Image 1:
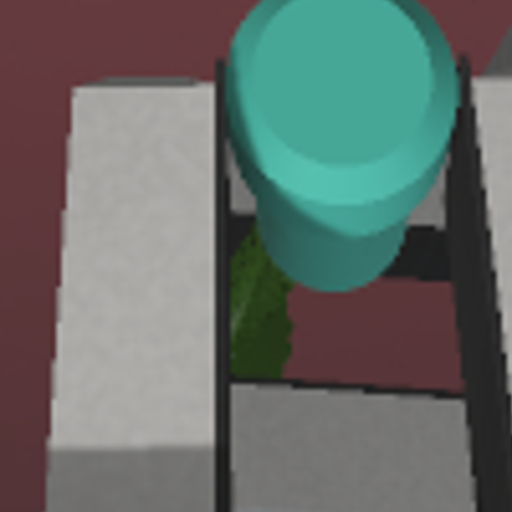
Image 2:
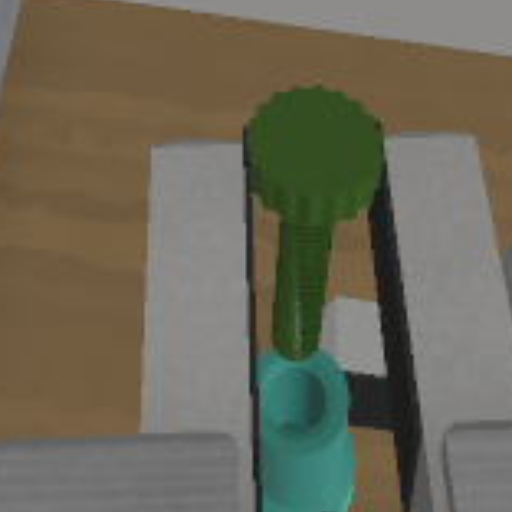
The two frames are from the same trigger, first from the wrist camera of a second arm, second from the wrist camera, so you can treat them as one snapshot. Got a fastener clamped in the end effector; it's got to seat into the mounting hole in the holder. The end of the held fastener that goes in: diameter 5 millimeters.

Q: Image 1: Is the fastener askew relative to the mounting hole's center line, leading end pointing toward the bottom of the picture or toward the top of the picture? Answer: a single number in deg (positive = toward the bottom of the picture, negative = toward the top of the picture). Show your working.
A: Leading end at (289, 234)
20 mm back along its center line: (235, 311)
If it were straight, that would be at (289, 298)
The difference has a component of 13.9 px toward the bottom of the picture
At about 13.34 px/mm, that's 13.9 / 13.34 = 1.0 mm
Its rear end leans asin(1.0 / 20) = 3° that way, so its leading end points toward the top of the picture
So: -3
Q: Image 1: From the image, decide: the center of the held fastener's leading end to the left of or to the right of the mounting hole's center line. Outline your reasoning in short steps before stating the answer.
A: Leading end at (289, 234), mounting hole at (331, 211)
Gap along the axis ≈ 7.3 mm
Pushed straight in, it lands at (289, 207)
Its miss has a component of 41.9 px to the left
Scale that way ≈ 14.41 px/mm
Offset = 41.9 / 14.41 = 2.9 mm
So: left
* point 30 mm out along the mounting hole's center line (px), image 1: (324, 309)
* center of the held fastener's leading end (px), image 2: (295, 338)
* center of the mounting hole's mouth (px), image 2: (297, 396)
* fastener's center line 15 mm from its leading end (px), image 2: (304, 241)
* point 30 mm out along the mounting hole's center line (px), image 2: (301, 273)
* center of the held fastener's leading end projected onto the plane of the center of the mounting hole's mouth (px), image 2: (294, 365)
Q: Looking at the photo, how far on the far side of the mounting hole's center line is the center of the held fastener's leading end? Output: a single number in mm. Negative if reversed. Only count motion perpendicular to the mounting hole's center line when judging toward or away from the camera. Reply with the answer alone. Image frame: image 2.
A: 2.9
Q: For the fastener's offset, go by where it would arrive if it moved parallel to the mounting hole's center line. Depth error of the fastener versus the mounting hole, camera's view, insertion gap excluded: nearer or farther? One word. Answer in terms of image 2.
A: farther
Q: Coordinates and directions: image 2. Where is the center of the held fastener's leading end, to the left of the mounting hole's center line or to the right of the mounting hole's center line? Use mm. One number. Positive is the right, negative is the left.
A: -0.4
